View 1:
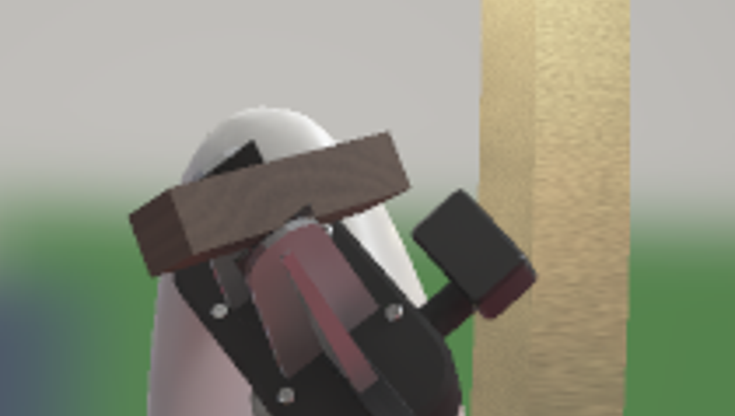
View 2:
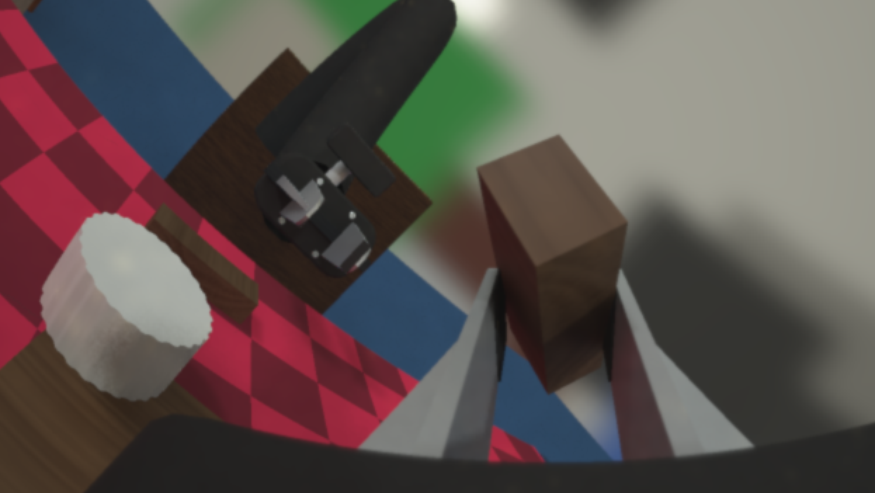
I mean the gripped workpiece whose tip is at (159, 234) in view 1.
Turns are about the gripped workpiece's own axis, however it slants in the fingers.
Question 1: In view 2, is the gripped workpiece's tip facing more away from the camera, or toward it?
Away

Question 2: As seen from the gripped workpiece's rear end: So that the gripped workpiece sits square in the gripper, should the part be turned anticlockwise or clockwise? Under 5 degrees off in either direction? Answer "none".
Clockwise
